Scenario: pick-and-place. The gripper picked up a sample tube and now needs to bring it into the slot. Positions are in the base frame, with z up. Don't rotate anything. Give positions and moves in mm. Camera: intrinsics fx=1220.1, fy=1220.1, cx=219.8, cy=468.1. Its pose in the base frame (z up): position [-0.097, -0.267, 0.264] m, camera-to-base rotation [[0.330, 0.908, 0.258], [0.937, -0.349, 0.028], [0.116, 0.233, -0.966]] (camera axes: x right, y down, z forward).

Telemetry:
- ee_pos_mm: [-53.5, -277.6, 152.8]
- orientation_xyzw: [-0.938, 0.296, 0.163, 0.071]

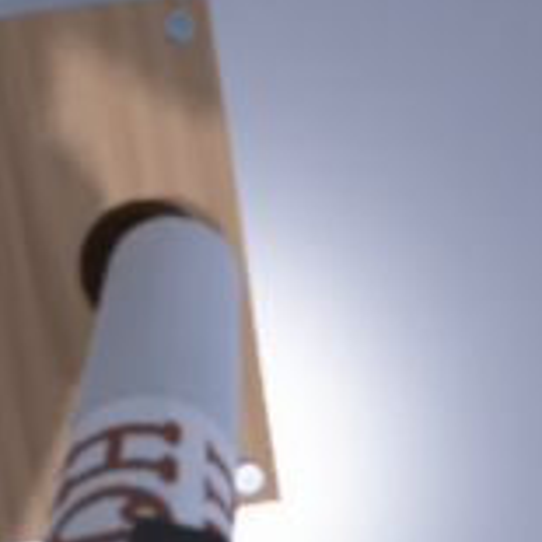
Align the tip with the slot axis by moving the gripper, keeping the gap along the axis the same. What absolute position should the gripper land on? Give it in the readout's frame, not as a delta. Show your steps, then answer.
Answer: Now at [-53.5, -277.6, 152.8]
Move by [-2.7, -3.4, -0.2]
x: -53.5 - 2.7 = -56.2
y: -277.6 - 3.4 = -281.0
z: 152.8 - 0.2 = 152.6
So: [-56.2, -281.0, 152.6]

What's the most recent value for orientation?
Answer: [-0.938, 0.296, 0.163, 0.071]
